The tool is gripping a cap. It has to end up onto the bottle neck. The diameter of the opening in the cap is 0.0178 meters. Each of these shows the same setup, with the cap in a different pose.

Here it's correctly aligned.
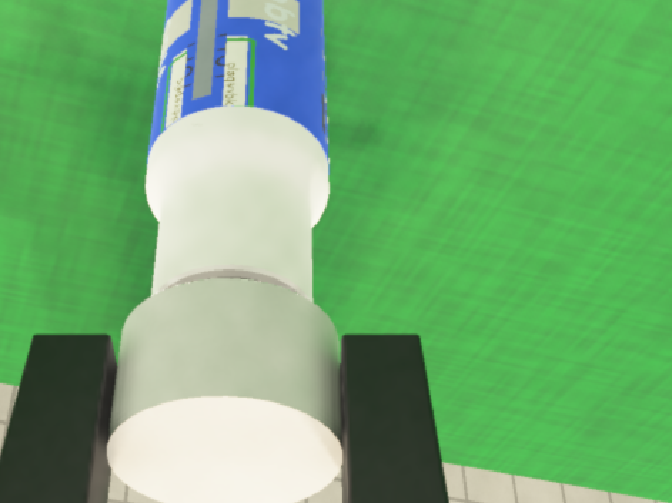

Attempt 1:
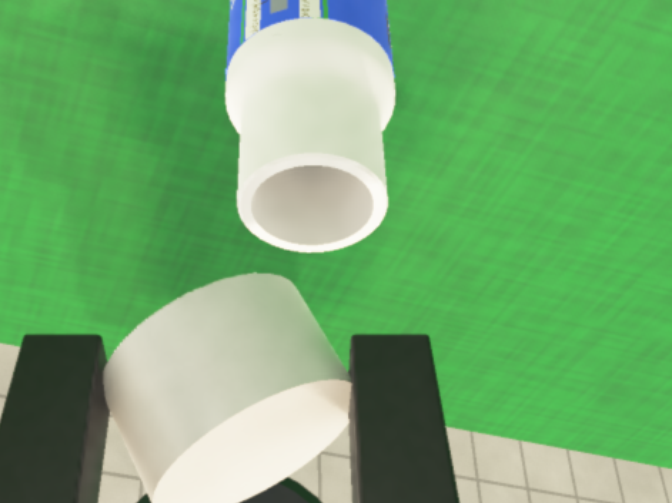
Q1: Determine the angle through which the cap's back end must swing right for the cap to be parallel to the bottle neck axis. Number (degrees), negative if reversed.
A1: -28
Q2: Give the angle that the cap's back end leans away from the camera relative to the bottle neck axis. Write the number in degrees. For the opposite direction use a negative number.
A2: 6
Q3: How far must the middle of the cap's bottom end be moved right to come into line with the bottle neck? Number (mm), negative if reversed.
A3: 11.6
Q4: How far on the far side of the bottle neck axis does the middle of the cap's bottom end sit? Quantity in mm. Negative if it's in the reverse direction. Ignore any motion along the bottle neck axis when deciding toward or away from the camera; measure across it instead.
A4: 0.5

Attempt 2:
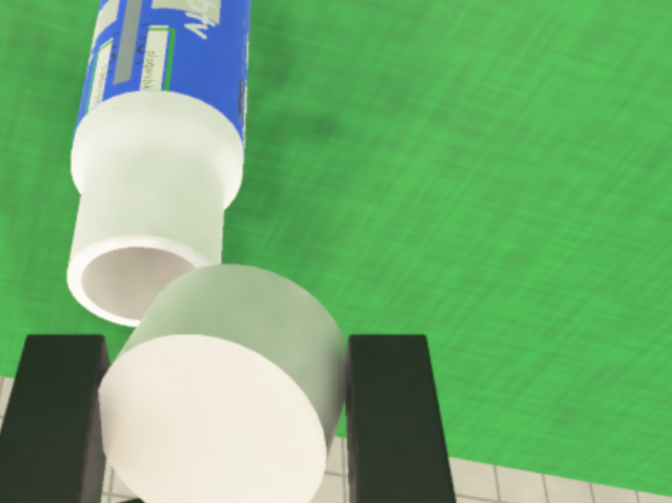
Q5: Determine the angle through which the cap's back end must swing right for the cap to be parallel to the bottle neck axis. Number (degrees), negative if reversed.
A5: 15
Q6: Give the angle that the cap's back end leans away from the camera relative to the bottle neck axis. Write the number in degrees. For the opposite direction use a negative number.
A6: -21
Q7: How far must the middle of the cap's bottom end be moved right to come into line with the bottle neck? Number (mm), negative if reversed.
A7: -11.4
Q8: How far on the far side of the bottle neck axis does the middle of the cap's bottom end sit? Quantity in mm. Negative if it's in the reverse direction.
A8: -4.8

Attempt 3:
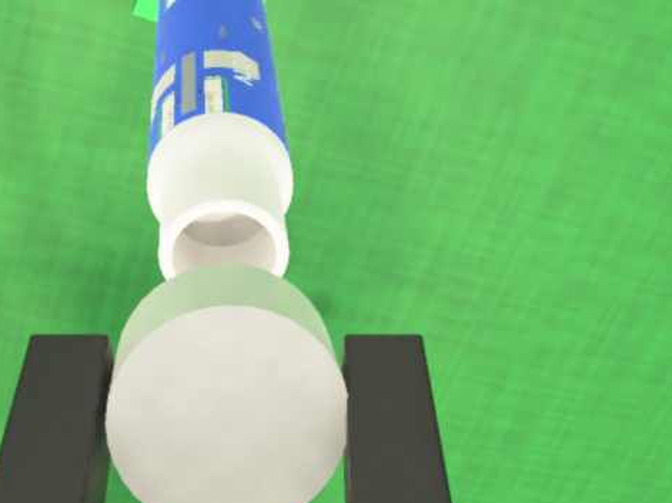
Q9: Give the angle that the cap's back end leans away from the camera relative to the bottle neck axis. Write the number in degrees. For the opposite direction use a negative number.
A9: -18
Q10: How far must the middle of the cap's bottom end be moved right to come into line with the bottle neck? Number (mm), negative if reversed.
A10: 0.6
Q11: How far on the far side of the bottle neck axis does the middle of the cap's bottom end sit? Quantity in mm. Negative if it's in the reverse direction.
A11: -8.2

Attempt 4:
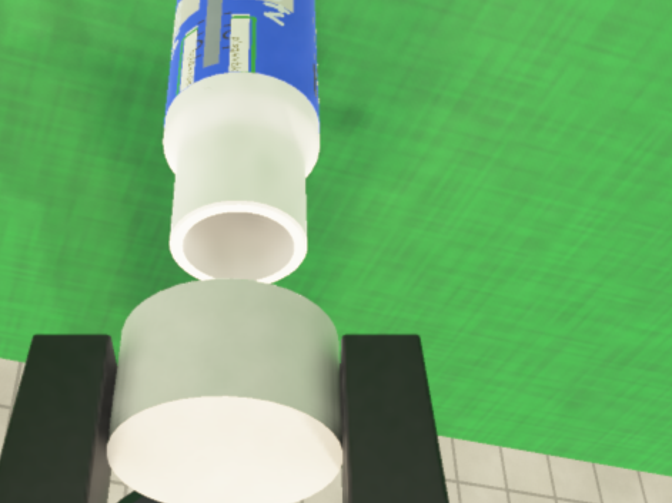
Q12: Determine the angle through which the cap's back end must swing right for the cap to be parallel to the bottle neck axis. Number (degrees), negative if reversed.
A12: 1
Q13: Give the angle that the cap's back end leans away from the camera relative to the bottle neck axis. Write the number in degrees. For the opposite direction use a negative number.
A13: 0
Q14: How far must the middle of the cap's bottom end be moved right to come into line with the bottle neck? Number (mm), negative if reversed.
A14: 0.6
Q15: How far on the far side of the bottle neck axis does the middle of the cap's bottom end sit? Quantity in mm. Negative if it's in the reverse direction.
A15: -11.8

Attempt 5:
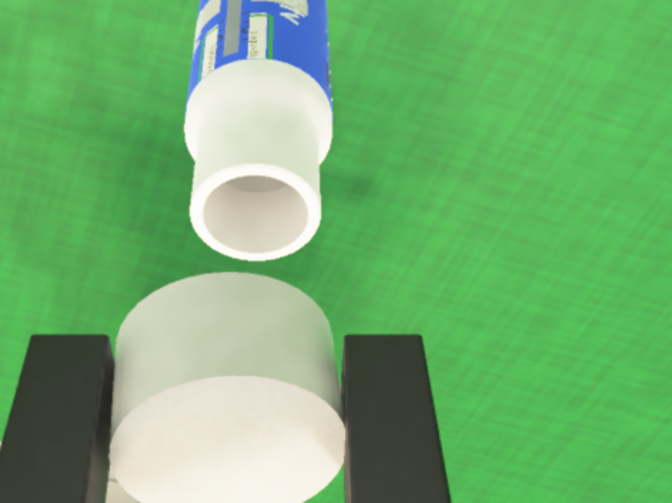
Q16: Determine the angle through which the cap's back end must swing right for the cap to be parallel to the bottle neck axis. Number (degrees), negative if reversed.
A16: -5
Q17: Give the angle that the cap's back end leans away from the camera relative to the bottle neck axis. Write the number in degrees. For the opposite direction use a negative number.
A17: -1
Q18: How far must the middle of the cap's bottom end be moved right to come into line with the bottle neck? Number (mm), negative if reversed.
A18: 2.8
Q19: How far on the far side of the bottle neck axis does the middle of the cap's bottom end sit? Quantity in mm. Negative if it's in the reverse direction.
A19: -9.9

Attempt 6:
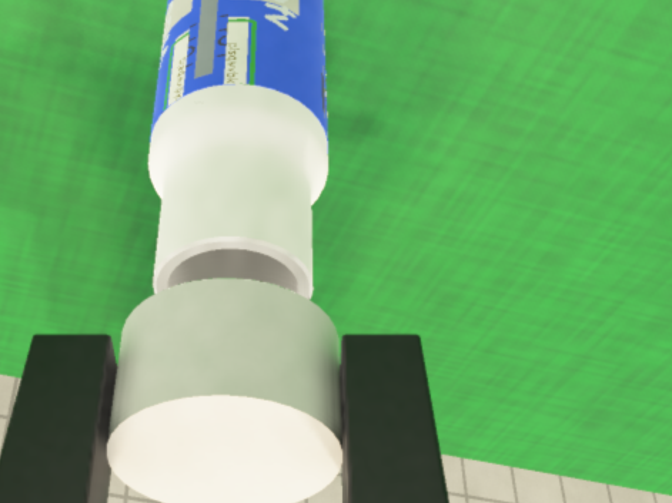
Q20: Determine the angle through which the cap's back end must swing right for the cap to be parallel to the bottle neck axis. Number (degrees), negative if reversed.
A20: 0
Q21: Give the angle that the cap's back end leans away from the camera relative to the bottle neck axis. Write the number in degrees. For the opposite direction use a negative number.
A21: 0
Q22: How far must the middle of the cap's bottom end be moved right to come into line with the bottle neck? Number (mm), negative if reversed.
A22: 0.0
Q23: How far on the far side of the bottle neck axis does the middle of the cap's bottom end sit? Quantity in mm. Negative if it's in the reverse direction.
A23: 0.1

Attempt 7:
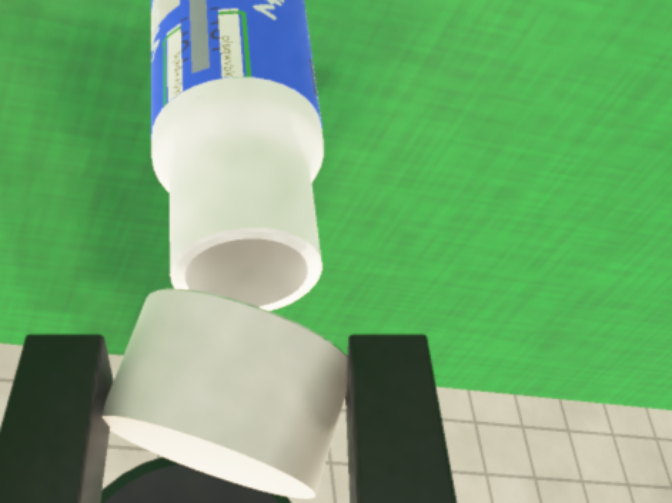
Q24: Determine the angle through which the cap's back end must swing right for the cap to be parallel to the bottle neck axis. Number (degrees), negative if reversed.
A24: 23
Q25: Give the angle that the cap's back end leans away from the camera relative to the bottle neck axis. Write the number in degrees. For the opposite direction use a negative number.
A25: 16
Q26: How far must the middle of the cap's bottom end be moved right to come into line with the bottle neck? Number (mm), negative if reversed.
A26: 0.1
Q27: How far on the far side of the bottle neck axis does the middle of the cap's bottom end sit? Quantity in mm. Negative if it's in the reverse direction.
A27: -6.2
